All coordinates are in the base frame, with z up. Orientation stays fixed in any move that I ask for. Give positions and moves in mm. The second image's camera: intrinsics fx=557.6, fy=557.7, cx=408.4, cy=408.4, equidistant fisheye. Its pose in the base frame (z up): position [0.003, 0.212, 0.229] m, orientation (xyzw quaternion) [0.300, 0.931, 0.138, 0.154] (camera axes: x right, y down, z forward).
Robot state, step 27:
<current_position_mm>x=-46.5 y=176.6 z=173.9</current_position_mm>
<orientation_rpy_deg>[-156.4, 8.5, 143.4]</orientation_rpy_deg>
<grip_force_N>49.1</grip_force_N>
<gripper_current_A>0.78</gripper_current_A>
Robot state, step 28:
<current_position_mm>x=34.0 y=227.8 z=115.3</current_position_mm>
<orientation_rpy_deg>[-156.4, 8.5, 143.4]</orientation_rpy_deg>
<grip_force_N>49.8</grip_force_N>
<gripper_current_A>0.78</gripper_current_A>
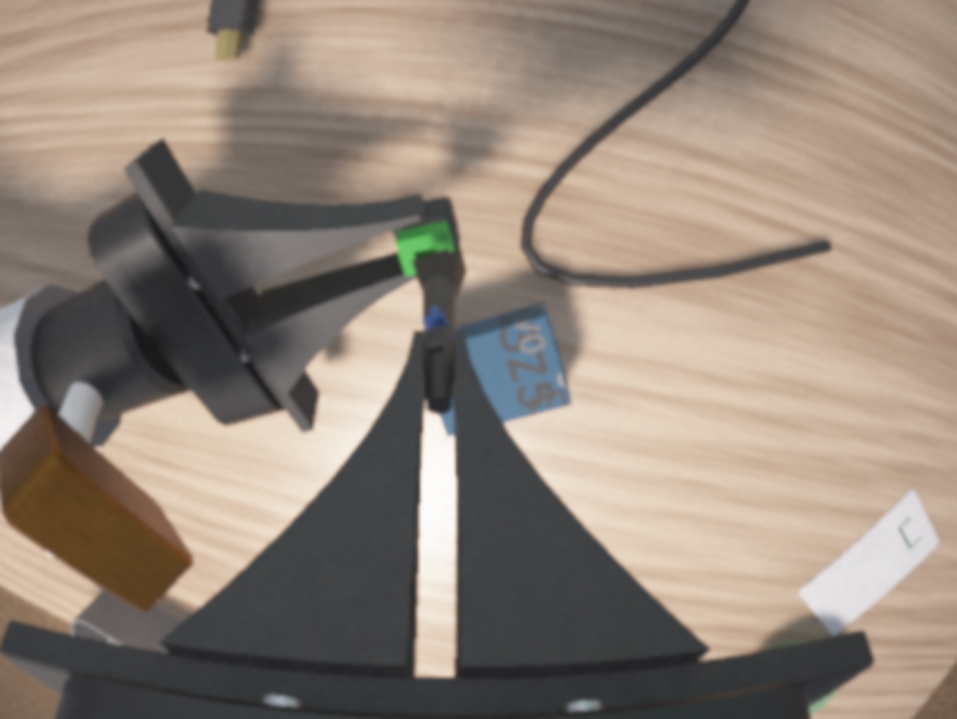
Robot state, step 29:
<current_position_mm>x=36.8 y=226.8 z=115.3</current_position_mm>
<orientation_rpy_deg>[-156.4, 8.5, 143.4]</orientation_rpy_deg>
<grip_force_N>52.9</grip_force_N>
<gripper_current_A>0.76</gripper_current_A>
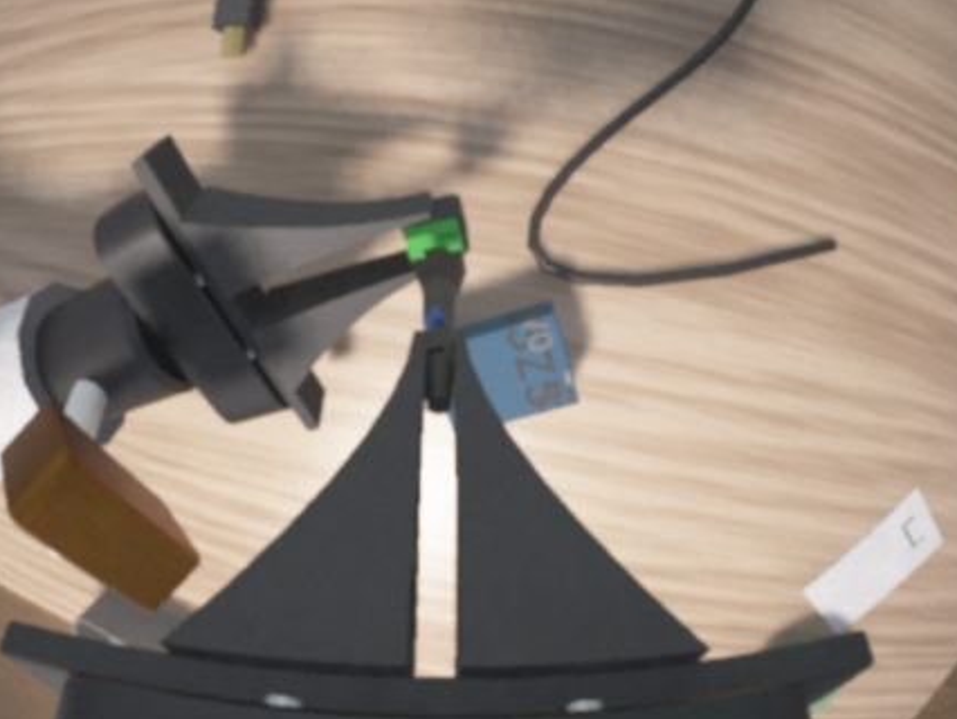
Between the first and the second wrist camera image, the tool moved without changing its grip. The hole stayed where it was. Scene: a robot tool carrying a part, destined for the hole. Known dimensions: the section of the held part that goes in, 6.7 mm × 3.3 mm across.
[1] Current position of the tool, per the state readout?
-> x=36.8 y=226.8 z=115.3
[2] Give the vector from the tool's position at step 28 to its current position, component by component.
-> x=2.8 y=-1.0 z=0.0
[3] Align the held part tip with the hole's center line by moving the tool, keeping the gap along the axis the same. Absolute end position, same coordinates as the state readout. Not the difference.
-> x=40.1 y=228.6 z=113.9
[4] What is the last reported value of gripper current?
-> 0.76 A
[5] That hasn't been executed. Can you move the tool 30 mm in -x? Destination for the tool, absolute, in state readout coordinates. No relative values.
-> x=6.8 y=226.8 z=115.3
